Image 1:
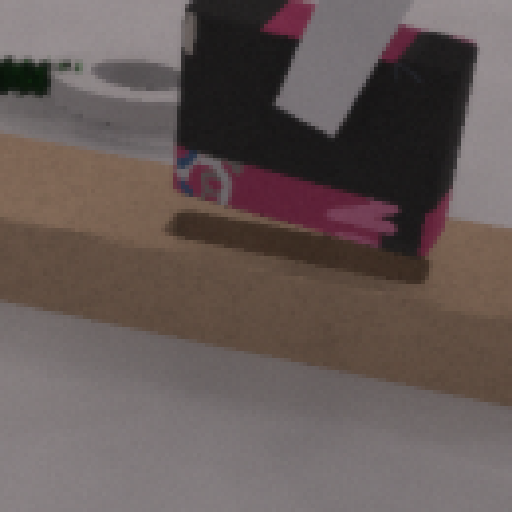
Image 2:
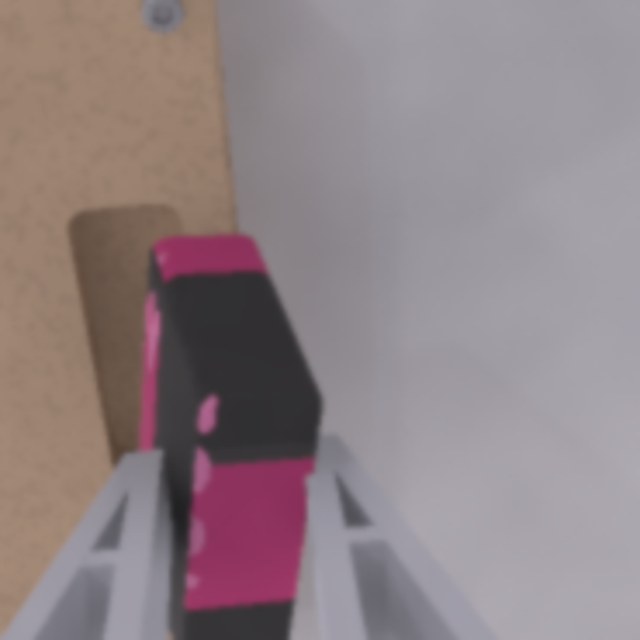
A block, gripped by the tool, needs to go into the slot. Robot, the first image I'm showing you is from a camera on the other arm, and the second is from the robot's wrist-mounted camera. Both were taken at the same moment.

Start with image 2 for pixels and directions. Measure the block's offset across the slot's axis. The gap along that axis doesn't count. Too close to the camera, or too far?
Too close.
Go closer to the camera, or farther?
Farther.
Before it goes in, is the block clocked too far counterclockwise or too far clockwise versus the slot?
clockwise
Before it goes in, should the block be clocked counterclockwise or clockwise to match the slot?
counterclockwise
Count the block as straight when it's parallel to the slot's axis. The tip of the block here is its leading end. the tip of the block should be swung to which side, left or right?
right
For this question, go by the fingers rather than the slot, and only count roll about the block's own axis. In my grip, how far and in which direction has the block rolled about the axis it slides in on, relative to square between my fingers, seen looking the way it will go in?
10° clockwise
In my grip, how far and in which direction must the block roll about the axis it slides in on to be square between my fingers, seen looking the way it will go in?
10° counterclockwise
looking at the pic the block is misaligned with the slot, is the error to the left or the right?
to the right
